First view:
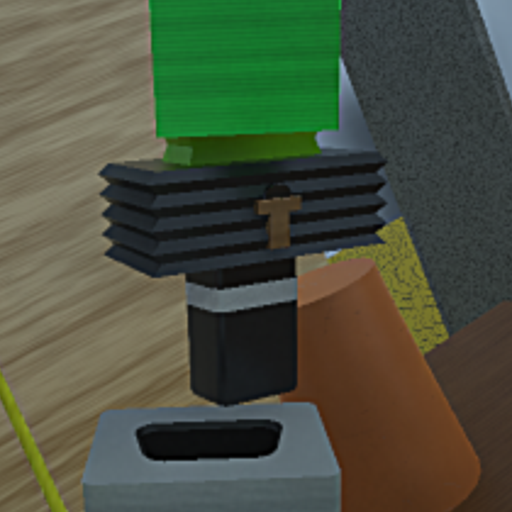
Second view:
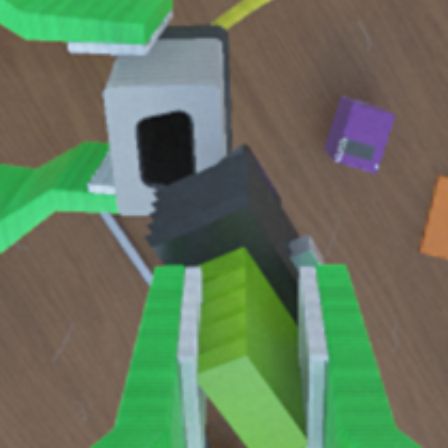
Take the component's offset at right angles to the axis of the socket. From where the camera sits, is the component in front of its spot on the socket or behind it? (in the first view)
behind
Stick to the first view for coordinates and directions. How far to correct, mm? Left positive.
6 mm
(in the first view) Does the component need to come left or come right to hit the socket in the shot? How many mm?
Left, 6 mm
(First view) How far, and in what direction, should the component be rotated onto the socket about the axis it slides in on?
27 degrees clockwise
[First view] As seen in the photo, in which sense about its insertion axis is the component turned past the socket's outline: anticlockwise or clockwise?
anticlockwise
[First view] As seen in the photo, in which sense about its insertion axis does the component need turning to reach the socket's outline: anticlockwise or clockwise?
clockwise
